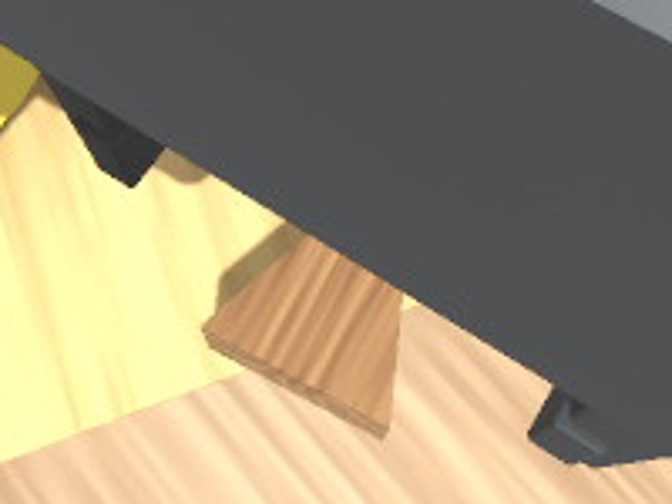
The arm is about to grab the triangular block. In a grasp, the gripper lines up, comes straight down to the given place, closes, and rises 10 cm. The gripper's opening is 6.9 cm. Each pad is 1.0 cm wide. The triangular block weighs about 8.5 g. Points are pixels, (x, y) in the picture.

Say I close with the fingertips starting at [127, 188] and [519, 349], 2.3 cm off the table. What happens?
A finger catches its edge, and pushes it aside.
